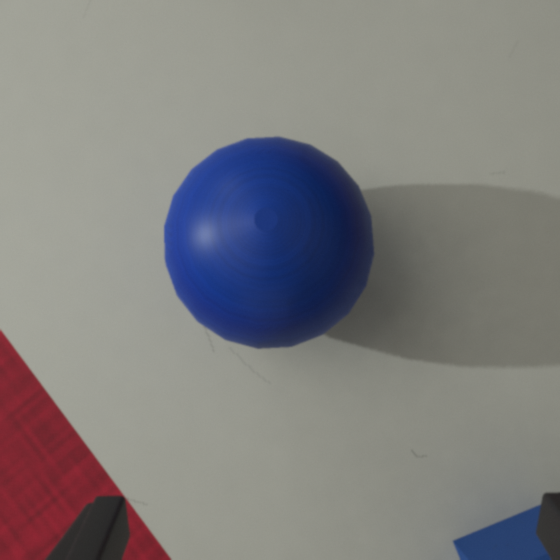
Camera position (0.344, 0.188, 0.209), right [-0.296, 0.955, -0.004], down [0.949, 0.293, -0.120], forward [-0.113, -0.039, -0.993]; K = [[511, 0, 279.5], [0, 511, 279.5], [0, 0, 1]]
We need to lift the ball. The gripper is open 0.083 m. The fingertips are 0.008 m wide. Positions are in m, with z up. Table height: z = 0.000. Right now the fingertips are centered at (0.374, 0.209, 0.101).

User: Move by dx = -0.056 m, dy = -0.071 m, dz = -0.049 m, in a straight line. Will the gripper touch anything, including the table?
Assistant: Yes.
